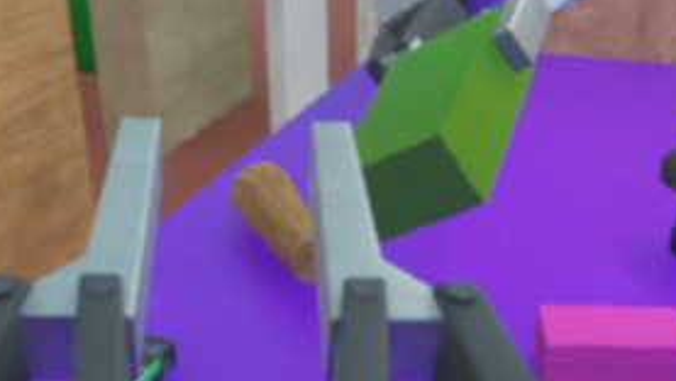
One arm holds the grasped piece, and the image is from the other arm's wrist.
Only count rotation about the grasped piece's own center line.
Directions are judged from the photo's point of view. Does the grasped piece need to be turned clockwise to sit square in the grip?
no

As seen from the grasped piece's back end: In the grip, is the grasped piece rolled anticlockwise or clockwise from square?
anticlockwise

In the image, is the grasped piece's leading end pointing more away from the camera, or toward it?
toward
